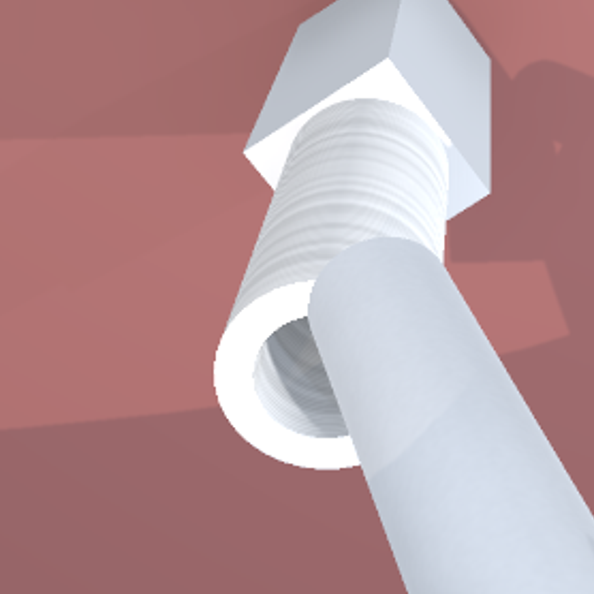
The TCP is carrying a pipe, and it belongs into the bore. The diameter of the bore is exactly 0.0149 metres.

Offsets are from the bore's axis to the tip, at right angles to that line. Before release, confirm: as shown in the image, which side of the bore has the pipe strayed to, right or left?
Right

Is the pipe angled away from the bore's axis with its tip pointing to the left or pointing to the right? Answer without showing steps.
left

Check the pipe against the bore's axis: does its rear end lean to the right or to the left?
right

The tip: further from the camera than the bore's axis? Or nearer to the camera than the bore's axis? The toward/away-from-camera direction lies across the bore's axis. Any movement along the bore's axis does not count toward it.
nearer

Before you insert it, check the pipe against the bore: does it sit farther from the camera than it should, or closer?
Closer

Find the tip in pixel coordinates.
(380, 302)

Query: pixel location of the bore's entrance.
(325, 377)

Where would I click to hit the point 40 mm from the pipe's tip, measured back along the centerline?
(505, 564)

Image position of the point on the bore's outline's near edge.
(336, 315)

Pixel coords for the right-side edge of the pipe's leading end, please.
(449, 305)

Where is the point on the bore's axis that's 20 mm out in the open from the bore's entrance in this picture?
(301, 492)

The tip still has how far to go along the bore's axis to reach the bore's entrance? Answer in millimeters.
11.1 mm

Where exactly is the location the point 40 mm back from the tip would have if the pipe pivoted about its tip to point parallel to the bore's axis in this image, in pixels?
(336, 586)

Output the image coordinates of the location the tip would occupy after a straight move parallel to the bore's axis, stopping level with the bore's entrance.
(388, 250)
